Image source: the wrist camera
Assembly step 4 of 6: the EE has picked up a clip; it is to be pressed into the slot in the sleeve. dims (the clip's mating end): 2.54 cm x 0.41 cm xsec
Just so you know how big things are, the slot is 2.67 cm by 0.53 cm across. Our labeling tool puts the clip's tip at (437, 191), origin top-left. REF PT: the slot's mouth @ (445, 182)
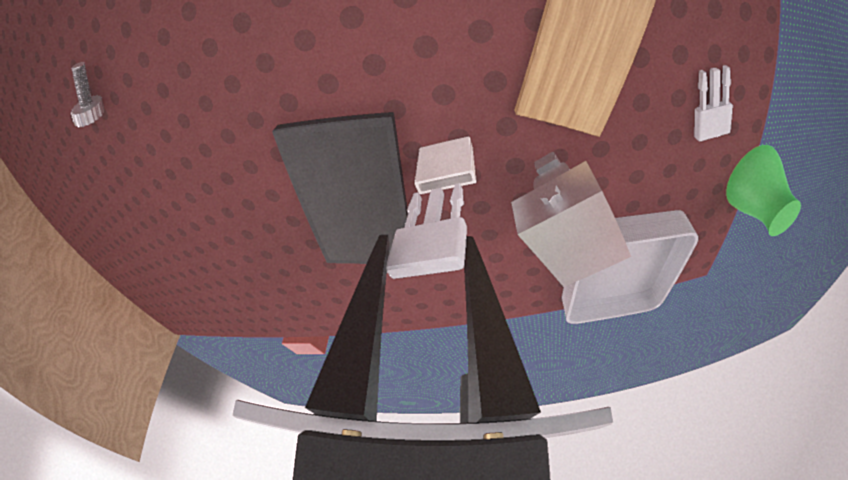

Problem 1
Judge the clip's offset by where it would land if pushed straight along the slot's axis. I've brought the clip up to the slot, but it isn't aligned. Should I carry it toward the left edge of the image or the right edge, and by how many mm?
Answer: The right edge, 3 mm

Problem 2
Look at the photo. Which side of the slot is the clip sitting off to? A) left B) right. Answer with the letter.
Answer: A

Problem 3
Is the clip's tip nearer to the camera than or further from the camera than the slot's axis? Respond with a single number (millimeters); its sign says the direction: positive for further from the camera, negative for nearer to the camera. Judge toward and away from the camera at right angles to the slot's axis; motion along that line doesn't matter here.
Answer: -1

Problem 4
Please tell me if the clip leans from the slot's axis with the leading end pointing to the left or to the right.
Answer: right

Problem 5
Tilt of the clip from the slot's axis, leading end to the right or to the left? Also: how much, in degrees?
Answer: right, 5°

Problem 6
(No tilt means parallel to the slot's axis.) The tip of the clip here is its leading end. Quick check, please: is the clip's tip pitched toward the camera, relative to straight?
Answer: No

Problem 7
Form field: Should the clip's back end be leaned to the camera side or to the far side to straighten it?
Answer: The back end should be leaned 2° to the far side.

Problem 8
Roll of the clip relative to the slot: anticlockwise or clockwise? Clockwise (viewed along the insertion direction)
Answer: anticlockwise

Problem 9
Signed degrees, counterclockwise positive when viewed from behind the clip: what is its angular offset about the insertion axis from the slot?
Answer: +4

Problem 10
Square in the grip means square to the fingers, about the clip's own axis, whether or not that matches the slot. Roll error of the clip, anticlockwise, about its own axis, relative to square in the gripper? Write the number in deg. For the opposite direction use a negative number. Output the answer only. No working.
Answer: 23
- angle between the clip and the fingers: 8°
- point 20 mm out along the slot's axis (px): (444, 210)
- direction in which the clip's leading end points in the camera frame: [0.15, -0.70, 0.70]
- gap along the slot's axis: 9 mm
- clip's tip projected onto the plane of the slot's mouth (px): (438, 180)
